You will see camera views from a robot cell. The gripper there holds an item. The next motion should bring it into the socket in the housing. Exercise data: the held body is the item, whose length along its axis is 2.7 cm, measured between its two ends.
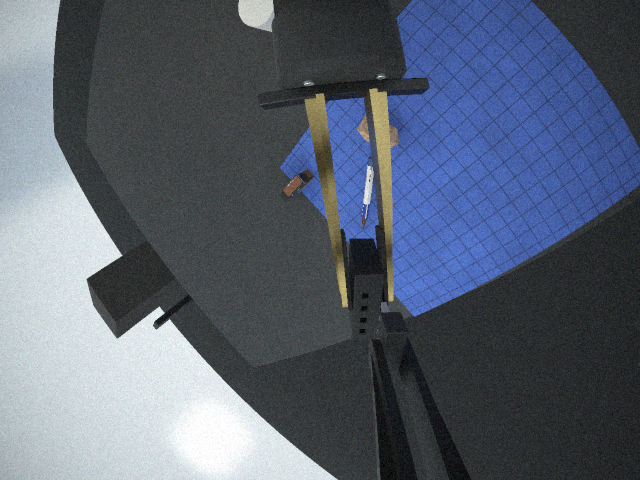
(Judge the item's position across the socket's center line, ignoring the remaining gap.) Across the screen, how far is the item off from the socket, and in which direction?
7 mm to the right
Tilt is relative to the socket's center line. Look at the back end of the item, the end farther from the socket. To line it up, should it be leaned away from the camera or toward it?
Away
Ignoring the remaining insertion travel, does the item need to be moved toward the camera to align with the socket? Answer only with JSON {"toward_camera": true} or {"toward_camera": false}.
{"toward_camera": false}
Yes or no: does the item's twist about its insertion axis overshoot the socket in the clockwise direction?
Yes
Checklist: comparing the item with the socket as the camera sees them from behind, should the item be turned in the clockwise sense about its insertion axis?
No
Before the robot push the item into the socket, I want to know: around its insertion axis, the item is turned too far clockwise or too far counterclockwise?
Too far clockwise
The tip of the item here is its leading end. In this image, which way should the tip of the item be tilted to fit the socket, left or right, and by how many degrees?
Right, 3 degrees
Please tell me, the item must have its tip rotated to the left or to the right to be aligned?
To the right.
